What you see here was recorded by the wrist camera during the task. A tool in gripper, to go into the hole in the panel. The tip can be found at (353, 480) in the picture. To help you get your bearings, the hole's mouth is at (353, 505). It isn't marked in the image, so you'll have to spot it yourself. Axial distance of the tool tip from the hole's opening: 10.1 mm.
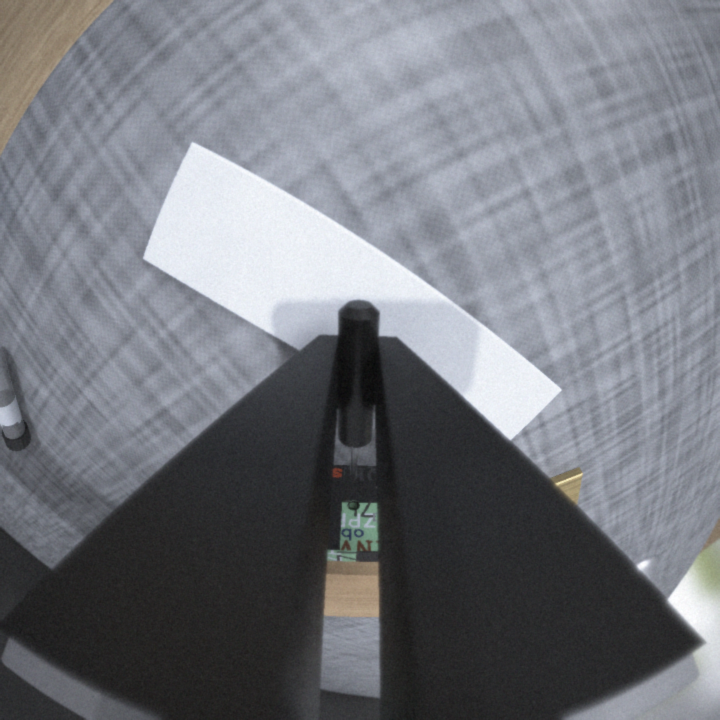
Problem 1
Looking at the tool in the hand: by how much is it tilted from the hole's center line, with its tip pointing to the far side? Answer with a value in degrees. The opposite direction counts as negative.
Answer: 0.5
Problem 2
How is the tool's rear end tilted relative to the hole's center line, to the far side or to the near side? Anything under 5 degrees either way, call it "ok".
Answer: ok
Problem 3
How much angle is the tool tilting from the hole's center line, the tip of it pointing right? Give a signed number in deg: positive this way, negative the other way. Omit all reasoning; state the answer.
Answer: 0.0
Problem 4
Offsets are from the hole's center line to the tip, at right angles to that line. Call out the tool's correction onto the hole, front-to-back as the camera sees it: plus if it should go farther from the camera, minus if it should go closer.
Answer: -3.3 mm
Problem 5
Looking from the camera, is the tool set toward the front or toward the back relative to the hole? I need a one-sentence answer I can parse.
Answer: It is set toward the back.
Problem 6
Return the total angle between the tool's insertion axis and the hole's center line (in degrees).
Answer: 0.5
